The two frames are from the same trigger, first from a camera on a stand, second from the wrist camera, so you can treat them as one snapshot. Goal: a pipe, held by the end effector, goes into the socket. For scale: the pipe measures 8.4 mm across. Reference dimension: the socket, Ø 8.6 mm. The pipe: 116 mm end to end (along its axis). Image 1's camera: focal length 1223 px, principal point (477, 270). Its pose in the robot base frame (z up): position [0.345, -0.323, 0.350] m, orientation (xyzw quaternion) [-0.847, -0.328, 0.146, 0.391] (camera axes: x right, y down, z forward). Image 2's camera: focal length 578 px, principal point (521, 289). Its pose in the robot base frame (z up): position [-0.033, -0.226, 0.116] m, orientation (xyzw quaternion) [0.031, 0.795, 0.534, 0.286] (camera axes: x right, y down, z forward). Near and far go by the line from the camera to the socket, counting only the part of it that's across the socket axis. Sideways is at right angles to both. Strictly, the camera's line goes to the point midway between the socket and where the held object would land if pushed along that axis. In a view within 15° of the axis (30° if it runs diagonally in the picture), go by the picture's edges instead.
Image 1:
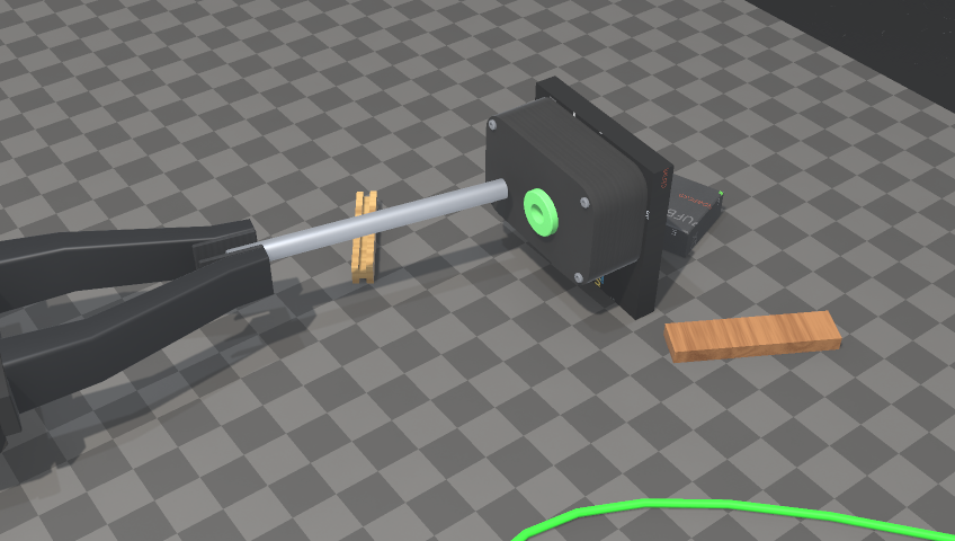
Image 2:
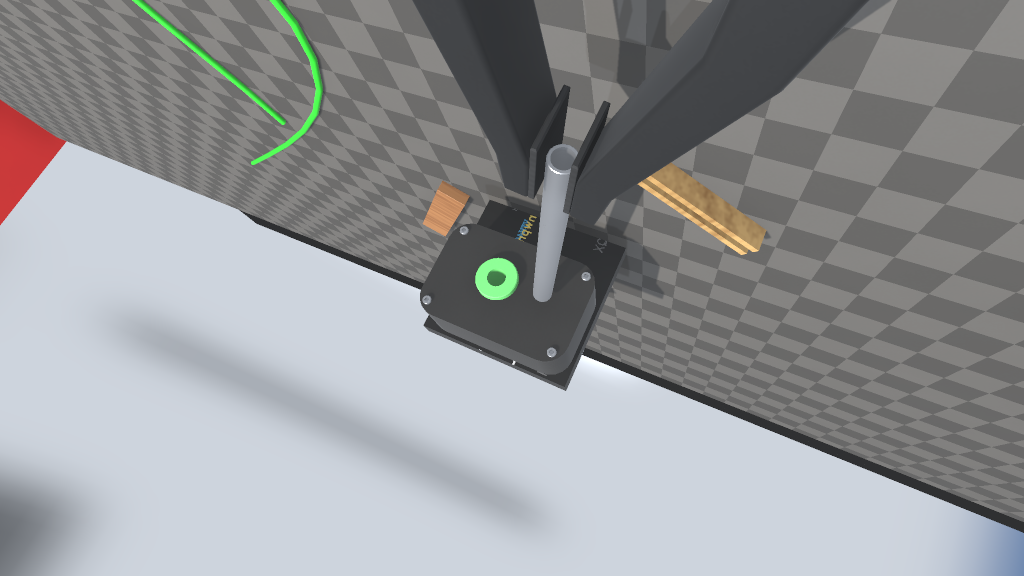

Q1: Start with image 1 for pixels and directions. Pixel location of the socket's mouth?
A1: (537, 214)

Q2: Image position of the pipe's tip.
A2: (503, 188)

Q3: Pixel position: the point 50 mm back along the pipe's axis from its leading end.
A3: (390, 218)

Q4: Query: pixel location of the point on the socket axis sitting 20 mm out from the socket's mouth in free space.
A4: (496, 231)

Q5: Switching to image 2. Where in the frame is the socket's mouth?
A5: (496, 277)

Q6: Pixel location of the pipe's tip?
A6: (542, 292)

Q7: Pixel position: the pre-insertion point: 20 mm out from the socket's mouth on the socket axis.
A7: (487, 259)

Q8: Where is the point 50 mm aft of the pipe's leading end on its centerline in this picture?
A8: (548, 253)

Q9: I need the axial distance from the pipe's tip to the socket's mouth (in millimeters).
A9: 1 mm

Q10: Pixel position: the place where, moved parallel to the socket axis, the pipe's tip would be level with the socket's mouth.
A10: (542, 293)

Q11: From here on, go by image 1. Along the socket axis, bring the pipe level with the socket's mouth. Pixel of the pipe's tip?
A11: (505, 187)

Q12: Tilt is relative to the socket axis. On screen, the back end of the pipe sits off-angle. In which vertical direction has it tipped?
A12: Up

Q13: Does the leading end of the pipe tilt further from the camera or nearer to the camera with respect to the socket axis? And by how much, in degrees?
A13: Nearer, 6.7°

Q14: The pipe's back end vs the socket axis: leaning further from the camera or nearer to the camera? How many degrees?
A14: Further, 6.7°

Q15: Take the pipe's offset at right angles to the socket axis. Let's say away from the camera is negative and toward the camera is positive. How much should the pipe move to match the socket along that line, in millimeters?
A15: +17 mm
